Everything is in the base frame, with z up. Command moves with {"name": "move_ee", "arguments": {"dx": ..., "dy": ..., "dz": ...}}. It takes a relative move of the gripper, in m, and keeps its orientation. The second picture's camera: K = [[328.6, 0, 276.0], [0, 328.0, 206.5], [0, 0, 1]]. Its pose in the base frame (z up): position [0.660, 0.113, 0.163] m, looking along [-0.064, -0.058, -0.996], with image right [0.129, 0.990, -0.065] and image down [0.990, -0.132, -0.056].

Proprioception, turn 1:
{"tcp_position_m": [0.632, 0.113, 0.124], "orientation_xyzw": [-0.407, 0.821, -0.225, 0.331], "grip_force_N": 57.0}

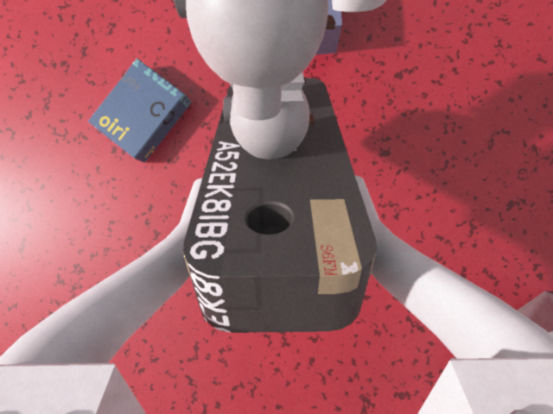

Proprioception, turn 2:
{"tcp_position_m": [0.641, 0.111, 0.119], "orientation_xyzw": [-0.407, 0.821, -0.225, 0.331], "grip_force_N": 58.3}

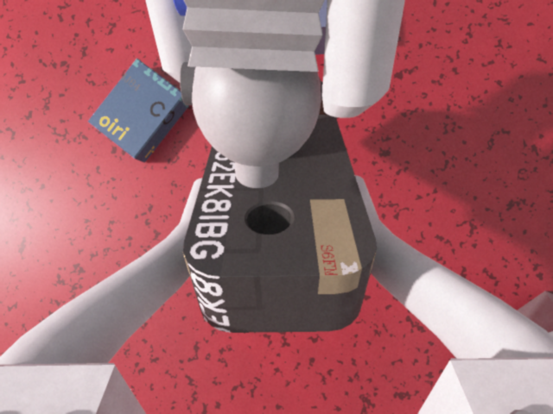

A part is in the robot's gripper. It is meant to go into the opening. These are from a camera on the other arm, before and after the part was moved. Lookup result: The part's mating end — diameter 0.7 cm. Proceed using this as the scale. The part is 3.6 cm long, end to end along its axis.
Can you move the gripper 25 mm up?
{"name": "move_ee", "arguments": {"dx": 0.000, "dy": 0.000, "dz": 0.025}}
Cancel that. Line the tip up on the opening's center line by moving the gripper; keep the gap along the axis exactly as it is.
{"name": "move_ee", "arguments": {"dx": 0.001, "dy": 0.002, "dz": 0.001}}
